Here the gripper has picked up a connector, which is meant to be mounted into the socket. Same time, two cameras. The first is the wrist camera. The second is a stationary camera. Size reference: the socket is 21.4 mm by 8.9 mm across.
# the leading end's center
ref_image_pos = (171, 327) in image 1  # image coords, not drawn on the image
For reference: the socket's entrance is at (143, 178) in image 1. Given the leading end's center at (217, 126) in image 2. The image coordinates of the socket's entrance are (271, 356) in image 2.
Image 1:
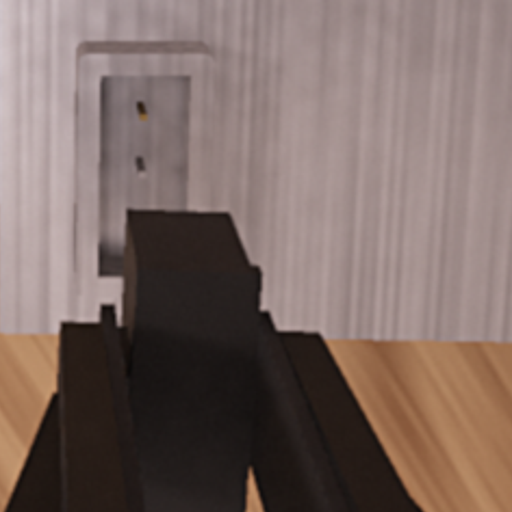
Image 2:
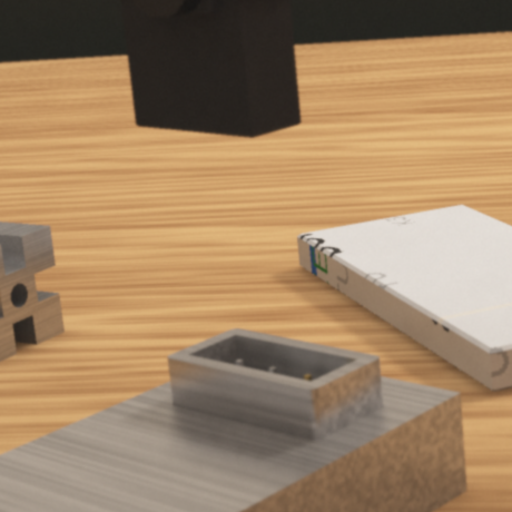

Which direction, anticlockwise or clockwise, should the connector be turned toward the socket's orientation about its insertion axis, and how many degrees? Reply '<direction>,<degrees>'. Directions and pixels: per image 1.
anticlockwise,2
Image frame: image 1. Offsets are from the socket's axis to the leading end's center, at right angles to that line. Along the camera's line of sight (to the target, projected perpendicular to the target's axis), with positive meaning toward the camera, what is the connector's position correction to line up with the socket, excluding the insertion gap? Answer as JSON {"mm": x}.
{"mm": 4.9}
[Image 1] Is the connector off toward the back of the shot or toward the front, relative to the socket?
Toward the back
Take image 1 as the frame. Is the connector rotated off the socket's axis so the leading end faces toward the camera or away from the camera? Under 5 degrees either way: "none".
none
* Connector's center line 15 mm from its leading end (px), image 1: (186, 395)
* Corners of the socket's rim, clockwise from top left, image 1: (100, 75), (191, 75), (185, 278), (97, 277)
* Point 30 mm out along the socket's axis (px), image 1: (166, 272)
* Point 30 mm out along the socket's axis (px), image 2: (248, 126)
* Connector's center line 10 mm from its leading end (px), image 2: (208, 46)
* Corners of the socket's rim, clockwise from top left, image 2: (188, 354), (235, 334), (357, 359), (311, 381)
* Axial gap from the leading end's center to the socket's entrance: 29.8 mm
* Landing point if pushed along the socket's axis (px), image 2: (241, 352)
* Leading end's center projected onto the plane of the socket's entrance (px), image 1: (147, 225)
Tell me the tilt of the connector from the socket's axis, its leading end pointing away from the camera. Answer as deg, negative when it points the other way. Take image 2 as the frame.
0
